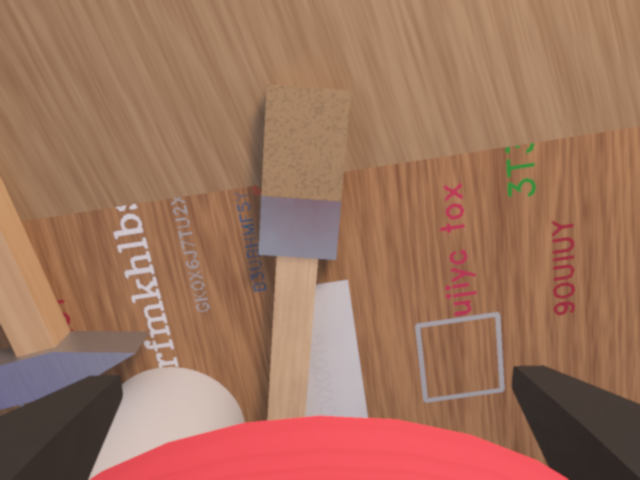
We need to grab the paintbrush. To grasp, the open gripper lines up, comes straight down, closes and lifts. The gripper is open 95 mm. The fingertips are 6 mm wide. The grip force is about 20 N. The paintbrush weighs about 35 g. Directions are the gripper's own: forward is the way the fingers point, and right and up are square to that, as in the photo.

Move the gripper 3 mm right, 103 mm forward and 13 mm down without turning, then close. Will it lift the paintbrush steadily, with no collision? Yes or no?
No

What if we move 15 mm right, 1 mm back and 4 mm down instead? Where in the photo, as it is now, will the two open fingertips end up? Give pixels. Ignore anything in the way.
(186, 400) and (573, 391)

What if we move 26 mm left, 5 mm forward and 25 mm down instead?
(41, 460) and (399, 451)

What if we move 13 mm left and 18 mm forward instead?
(97, 349) and (441, 342)

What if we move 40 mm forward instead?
(165, 315) and (466, 309)
